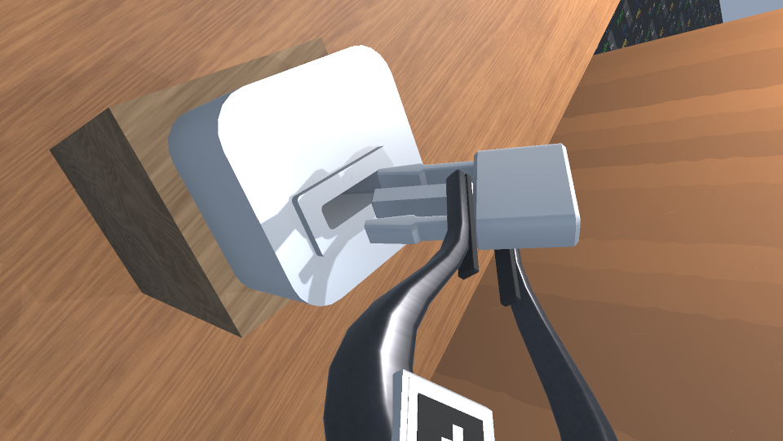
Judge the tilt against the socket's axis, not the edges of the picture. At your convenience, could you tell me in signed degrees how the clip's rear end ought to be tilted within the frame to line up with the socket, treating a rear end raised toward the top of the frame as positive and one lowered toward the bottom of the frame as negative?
-2°

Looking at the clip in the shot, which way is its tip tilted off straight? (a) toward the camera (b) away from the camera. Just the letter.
a

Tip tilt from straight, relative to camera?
32° toward the camera.

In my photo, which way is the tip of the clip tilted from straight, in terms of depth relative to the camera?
Toward the camera

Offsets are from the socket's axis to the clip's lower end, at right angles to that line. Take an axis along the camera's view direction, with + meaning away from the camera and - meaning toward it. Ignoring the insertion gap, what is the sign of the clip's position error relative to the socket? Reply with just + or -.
-

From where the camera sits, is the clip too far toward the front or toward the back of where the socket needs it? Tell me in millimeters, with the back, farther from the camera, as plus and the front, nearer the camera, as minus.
-4 mm

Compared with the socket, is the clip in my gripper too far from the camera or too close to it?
It's too close to the camera.

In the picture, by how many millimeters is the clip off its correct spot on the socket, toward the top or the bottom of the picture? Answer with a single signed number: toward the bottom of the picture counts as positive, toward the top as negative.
+2 mm

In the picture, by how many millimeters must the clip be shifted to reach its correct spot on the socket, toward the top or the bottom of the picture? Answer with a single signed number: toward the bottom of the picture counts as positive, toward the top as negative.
-2 mm
